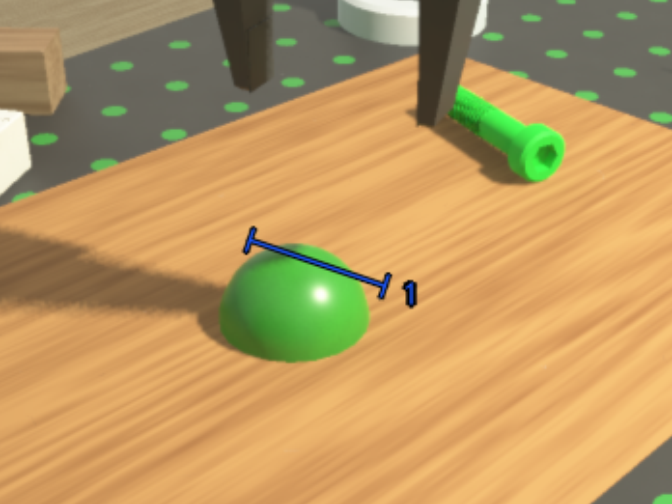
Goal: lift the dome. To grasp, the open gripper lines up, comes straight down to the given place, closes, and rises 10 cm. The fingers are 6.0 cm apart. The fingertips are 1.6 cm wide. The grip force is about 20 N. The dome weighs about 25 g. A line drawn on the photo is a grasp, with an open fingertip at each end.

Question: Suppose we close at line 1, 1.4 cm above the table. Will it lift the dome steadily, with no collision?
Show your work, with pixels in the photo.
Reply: Open fingertips: (249, 240) and (384, 285)
Way in: clear.
The fingers overlap it by 1.2 cm from their tips.
They meet a corner or a slope.
That's too steep for friction to hold.
Answer: No
